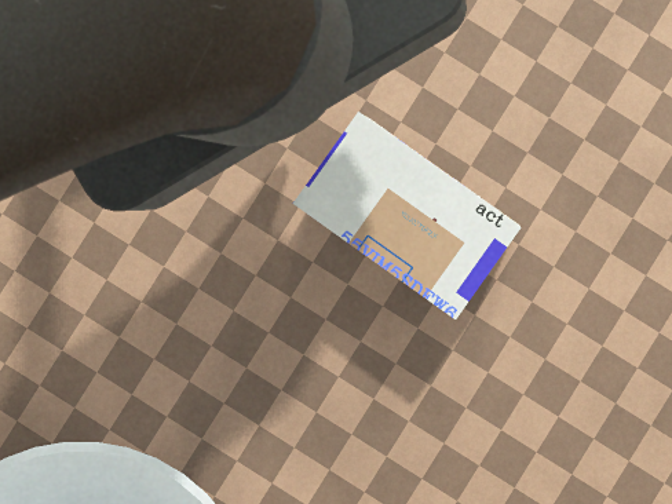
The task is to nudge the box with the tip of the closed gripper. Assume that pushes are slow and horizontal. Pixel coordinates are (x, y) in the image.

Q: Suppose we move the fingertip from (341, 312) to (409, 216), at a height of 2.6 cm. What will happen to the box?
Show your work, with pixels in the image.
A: In the image, it goes mostly up.
The center of mass is at (411, 214).
The push's line passes through the center of mass.
Pushing up, through the center of mass, slides it with almost no turn.
Answer: It slides along with almost no turn.
